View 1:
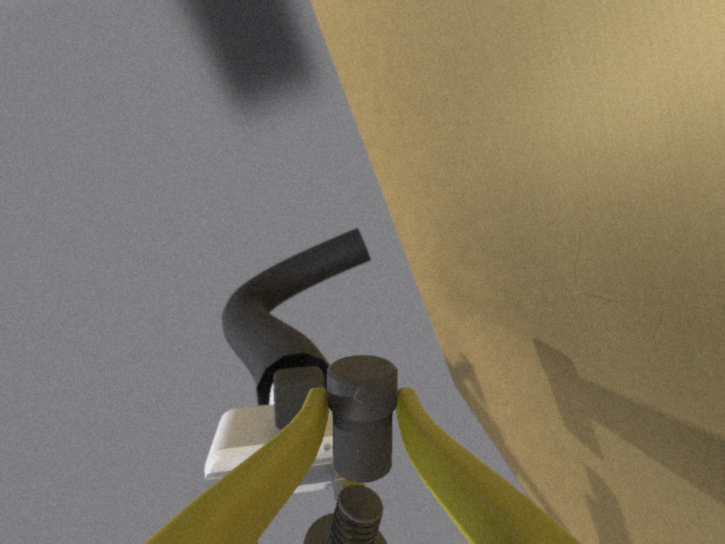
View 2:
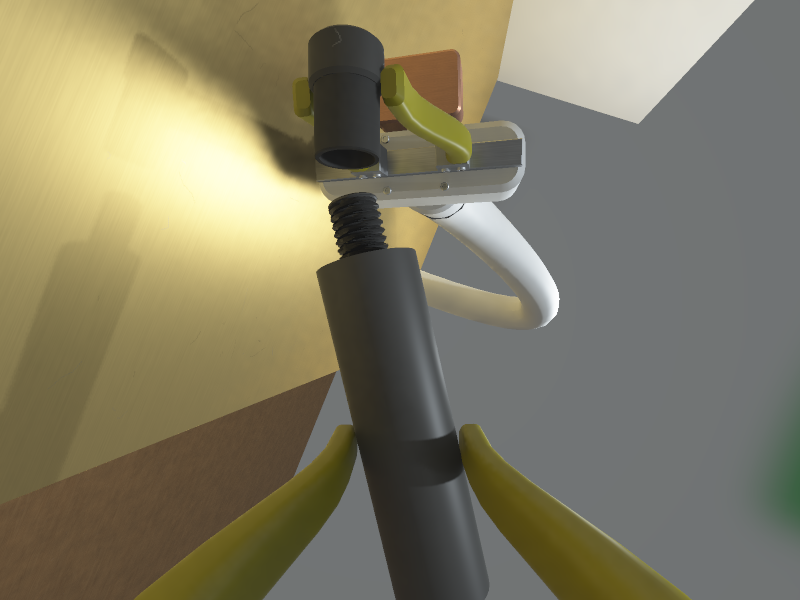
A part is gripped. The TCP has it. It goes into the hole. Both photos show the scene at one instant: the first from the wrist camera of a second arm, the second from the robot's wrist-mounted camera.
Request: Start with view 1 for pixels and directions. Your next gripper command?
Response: Tilt the part's rear end 13.4 deg right, pivoting on its leading end. Move the part 3 mm away from the camera. Then push it straight in.
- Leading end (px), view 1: (361, 501)
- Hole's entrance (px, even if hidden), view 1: (362, 462)
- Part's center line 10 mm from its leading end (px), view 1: (354, 526)
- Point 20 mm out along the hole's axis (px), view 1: (362, 516)
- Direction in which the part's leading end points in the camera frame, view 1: [0.23, -0.96, -0.16]
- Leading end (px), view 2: (352, 201)
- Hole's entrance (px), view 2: (347, 159)
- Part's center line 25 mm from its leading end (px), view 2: (370, 279)
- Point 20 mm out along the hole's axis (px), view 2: (348, 225)
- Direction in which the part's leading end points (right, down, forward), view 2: [-0.23, -0.97, 0.07]
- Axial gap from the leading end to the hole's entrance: 12 mm
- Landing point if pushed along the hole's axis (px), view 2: (351, 162)
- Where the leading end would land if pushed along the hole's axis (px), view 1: (361, 467)
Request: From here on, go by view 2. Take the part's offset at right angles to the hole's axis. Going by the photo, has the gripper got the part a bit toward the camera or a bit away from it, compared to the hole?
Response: A bit away from the camera, 2 mm.
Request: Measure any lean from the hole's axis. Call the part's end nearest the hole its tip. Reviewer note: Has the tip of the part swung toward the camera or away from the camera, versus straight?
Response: The tip has swung 6.1° away from the camera.
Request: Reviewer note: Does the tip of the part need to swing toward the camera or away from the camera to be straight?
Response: The tip needs to swing 6.1° toward the camera.
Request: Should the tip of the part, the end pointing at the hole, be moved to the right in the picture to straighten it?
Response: Yes
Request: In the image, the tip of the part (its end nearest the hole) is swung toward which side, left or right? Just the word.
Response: left
